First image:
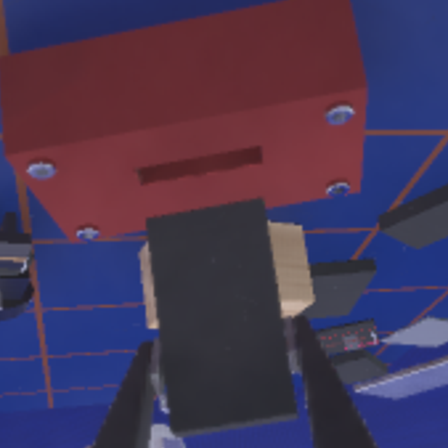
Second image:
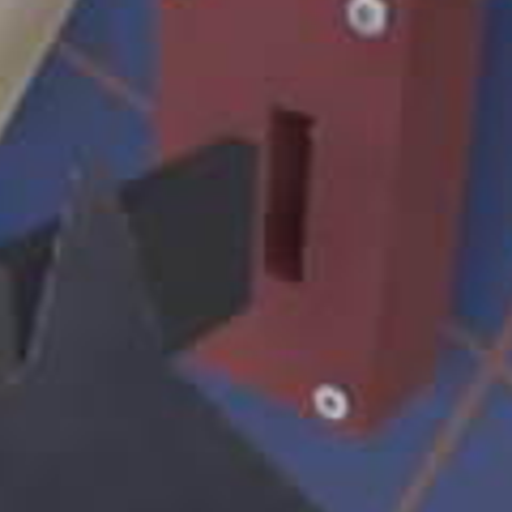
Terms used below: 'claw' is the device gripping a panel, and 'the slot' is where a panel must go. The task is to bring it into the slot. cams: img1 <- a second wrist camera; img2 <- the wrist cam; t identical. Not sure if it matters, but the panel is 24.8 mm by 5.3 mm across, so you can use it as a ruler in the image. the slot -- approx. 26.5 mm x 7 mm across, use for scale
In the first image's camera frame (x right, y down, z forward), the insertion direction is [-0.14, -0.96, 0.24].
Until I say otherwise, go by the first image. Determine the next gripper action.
It's lined up and straight, so push it straight in.
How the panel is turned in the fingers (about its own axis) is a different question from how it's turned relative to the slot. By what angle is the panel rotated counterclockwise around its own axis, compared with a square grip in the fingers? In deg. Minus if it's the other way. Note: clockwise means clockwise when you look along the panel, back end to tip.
0
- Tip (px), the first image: (205, 213)
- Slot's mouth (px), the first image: (199, 166)
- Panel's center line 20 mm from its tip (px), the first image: (218, 302)
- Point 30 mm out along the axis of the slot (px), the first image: (217, 298)
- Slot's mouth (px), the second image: (285, 196)
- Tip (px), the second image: (240, 222)
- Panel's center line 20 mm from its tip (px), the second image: (146, 275)
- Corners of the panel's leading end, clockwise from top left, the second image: (228, 133), (260, 144), (251, 306), (221, 294)
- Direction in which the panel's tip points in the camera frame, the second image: [0.65, -0.42, 0.63]
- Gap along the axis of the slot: 10.8 mm
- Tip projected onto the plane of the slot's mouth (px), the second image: (285, 196)
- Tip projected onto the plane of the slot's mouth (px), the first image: (199, 166)
